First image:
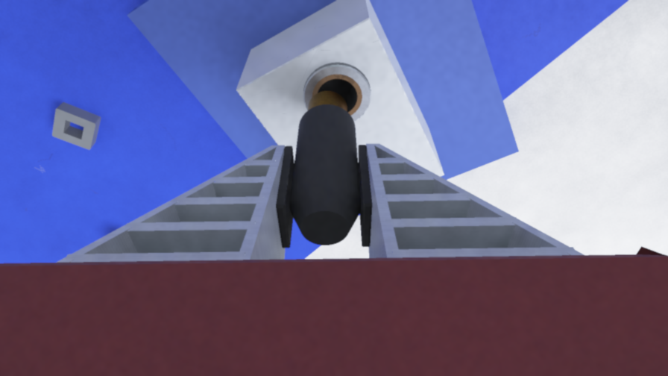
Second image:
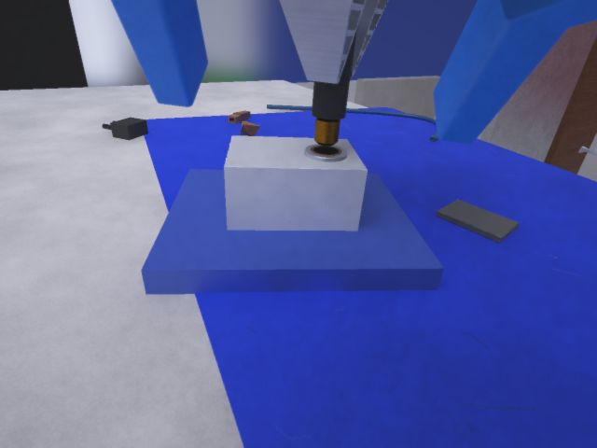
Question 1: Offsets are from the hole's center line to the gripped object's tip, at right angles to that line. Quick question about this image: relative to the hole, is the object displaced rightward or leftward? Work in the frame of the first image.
It's displaced leftward.
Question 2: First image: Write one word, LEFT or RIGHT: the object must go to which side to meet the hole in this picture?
RIGHT
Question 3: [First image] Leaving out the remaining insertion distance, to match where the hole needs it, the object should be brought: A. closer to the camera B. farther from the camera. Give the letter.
A
